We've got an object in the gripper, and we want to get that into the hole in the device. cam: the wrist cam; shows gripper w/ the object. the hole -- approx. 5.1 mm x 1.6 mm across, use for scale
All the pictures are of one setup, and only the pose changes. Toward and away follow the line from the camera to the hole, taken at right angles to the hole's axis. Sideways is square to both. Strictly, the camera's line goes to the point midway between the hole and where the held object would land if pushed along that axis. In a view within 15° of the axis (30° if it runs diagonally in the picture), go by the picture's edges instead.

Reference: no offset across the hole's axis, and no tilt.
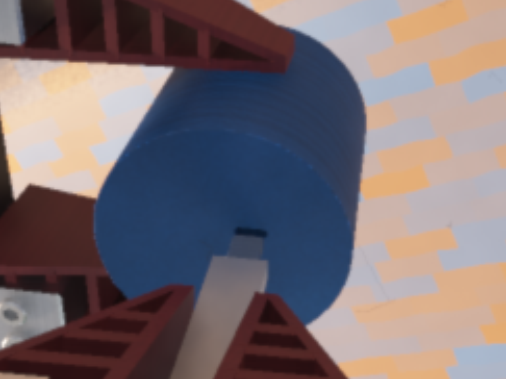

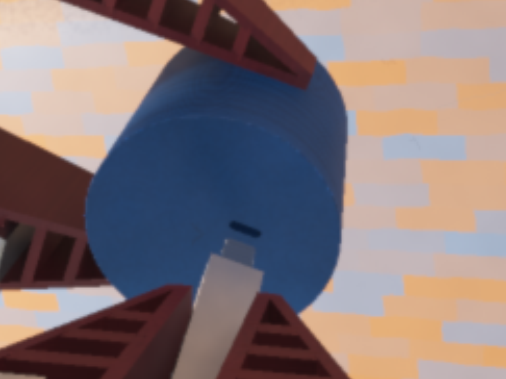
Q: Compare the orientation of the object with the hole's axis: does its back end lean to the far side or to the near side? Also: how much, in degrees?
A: 0°
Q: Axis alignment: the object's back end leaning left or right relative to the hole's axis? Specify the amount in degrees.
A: 0°
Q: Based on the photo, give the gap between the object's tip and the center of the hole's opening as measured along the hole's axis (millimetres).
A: 5 mm

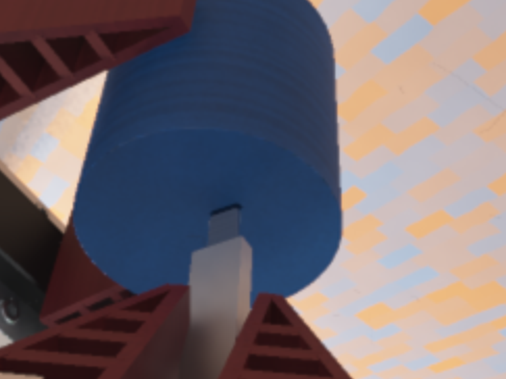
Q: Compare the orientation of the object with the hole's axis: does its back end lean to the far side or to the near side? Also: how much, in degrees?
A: 0°
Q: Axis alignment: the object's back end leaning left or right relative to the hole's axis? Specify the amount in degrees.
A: 0°
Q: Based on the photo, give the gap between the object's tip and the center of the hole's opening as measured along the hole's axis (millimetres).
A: 1 mm

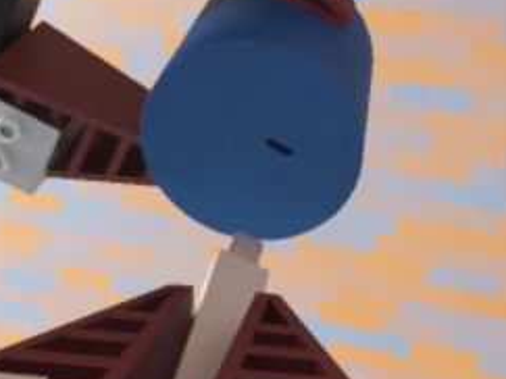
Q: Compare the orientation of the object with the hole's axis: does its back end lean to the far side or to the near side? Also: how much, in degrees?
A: 0°
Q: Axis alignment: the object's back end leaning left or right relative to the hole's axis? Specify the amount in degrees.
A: 0°
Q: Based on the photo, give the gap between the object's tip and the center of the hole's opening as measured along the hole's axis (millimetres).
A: 28 mm

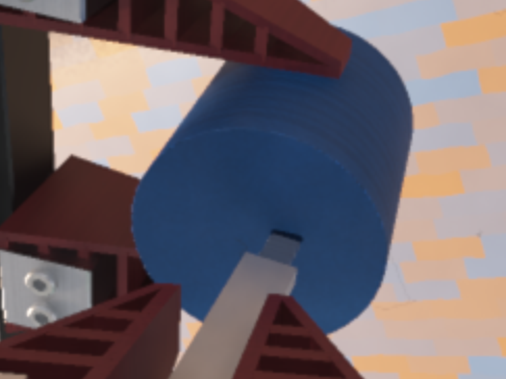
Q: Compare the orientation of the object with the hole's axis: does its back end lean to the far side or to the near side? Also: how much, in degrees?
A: Far side, 2°
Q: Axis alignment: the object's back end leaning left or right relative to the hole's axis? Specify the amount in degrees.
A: Left, 5°
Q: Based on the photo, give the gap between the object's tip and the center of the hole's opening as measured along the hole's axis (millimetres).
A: 1 mm

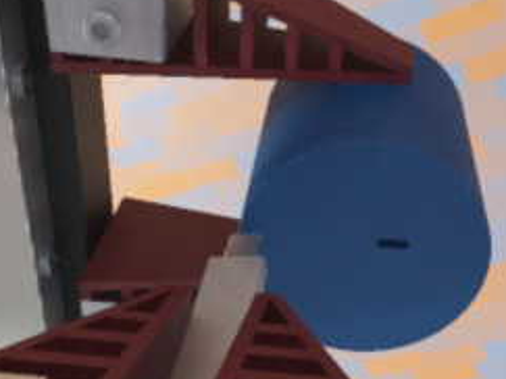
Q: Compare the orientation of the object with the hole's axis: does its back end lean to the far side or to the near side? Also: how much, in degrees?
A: Far side, 1°
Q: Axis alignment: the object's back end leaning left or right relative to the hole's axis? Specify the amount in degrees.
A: Left, 2°
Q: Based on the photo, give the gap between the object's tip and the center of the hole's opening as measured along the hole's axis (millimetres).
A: 1 mm

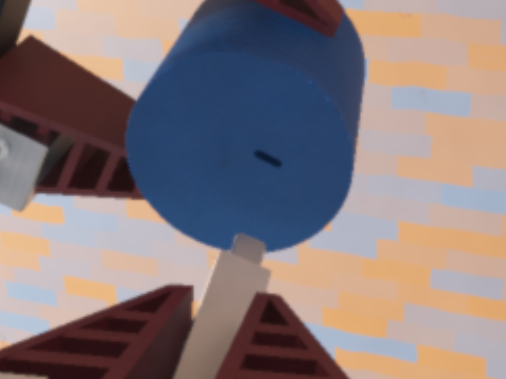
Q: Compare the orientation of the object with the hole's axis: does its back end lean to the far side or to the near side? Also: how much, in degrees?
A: 0°
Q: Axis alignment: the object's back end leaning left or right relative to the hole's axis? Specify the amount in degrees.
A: Left, 1°
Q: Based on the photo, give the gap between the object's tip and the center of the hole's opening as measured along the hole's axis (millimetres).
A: 25 mm

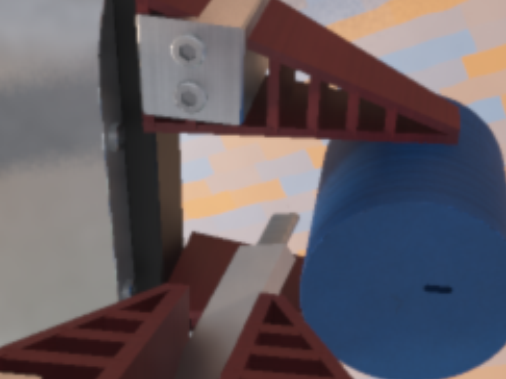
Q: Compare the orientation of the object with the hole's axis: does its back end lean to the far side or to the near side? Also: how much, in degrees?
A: Far side, 17°
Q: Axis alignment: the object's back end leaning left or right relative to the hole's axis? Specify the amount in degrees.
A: Left, 14°
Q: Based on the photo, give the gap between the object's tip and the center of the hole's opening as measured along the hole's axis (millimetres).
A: 12 mm
